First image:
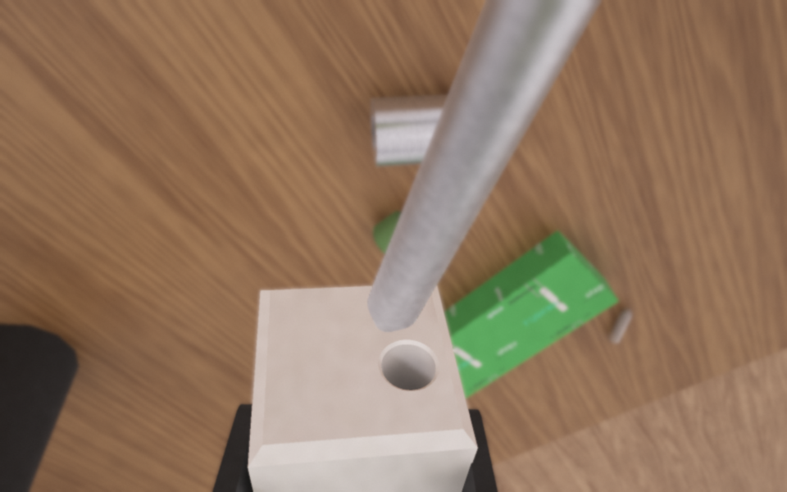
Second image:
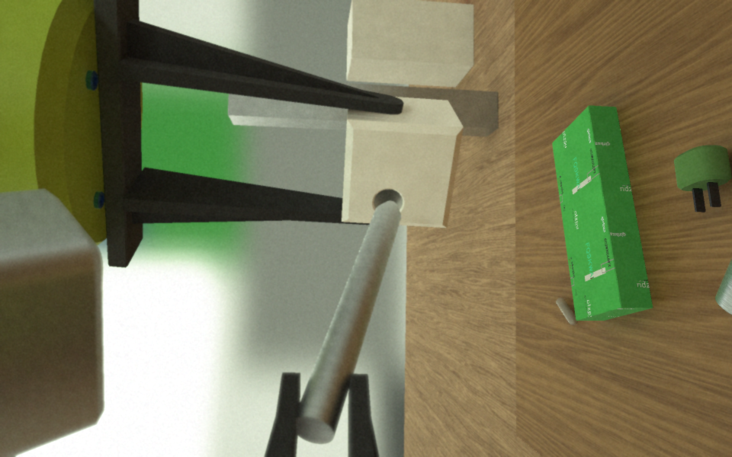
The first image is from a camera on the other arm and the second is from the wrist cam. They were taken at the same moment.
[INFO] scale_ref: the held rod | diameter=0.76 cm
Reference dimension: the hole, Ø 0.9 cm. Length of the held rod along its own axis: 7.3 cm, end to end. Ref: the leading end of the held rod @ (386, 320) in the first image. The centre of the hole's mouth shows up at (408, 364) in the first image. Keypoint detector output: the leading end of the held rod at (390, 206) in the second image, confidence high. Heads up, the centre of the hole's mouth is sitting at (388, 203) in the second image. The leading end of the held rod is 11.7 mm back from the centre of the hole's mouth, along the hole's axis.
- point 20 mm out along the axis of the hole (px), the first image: (422, 279)
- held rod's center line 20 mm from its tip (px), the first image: (424, 242)
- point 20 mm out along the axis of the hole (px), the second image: (391, 234)
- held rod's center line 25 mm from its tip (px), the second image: (372, 260)
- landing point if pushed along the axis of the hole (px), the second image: (389, 189)
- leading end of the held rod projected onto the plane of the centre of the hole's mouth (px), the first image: (381, 367)
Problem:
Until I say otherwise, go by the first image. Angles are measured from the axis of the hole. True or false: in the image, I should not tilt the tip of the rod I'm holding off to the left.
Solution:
True
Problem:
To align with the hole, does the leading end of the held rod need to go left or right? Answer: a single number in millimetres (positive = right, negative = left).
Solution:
4.3
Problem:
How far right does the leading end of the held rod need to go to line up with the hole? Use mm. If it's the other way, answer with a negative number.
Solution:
4.3
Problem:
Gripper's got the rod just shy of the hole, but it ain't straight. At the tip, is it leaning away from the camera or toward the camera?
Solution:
Away
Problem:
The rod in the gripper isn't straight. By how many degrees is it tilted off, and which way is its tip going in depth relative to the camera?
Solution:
11°, tip away from the camera
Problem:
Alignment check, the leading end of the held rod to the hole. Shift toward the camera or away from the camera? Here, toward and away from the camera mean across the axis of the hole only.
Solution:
away
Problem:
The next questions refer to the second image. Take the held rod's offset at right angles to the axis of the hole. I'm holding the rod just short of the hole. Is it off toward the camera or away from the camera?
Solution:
It's off toward the camera.
